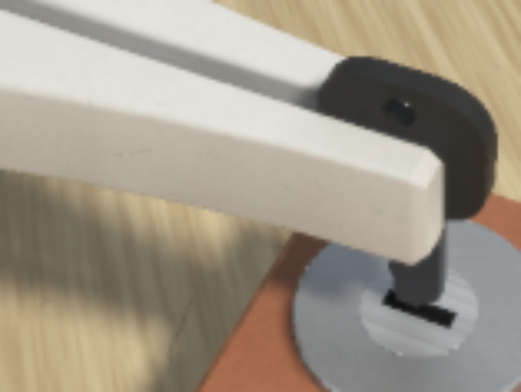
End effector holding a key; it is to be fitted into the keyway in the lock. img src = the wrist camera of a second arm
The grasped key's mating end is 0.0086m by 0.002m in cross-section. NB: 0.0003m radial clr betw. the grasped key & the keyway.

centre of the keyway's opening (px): [419, 308]
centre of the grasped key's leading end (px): [410, 297]
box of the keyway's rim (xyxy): [380, 288, 457, 329]
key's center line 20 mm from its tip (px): [407, 193]
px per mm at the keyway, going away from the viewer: 6.6
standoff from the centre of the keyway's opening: 2.5 mm
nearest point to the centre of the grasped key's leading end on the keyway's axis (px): [418, 297]
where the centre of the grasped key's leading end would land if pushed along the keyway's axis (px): [410, 309]
